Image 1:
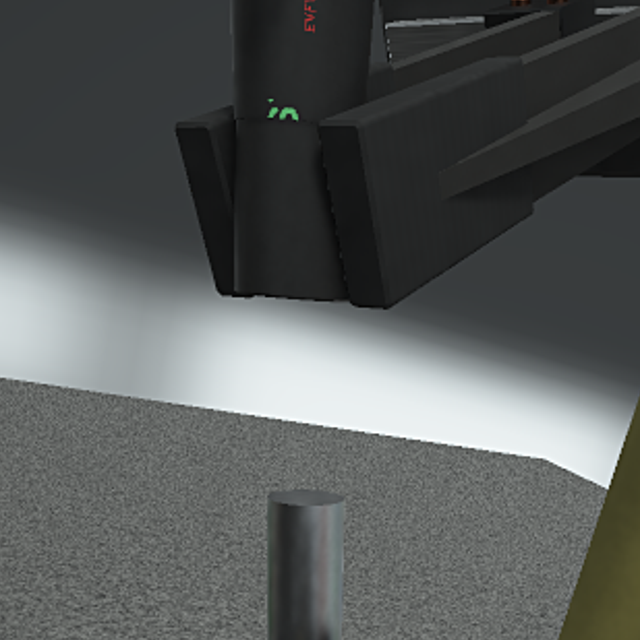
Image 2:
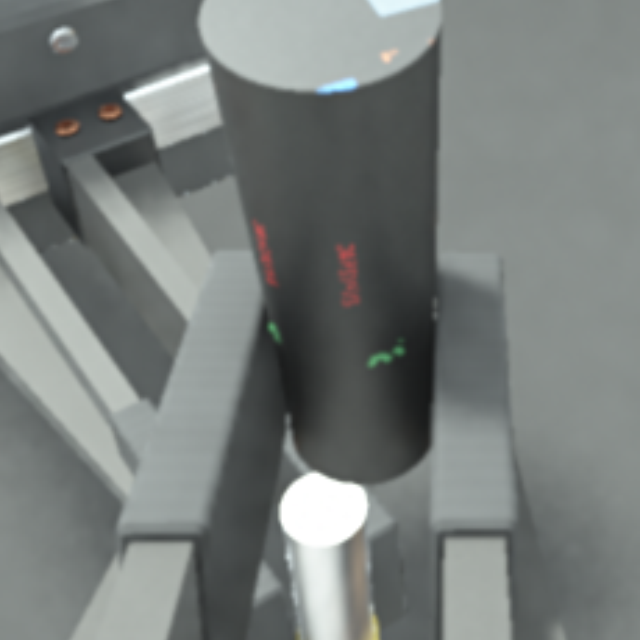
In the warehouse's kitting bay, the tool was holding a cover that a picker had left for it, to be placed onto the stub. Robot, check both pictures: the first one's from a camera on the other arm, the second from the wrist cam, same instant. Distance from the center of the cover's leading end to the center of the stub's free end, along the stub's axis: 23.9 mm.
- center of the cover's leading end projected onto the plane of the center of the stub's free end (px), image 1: (294, 484)
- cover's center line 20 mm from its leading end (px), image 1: (299, 122)
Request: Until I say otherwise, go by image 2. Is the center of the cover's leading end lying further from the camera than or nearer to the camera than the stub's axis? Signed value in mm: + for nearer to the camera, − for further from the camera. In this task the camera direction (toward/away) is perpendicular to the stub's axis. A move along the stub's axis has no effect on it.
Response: +6.0
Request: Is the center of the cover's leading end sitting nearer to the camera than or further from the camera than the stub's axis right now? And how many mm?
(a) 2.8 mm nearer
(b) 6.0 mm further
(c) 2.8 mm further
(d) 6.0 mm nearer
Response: d
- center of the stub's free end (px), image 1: (306, 497)
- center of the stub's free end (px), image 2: (323, 508)
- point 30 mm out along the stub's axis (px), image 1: (308, 244)
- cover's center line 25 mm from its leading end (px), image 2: (348, 260)
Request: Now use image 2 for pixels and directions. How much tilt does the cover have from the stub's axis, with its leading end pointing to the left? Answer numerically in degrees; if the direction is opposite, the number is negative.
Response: -1
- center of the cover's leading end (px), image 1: (295, 297)
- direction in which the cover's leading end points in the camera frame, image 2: [-0.06, 0.69, 0.72]
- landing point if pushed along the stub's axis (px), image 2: (373, 547)
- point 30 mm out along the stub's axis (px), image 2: (306, 347)
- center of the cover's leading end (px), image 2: (365, 425)
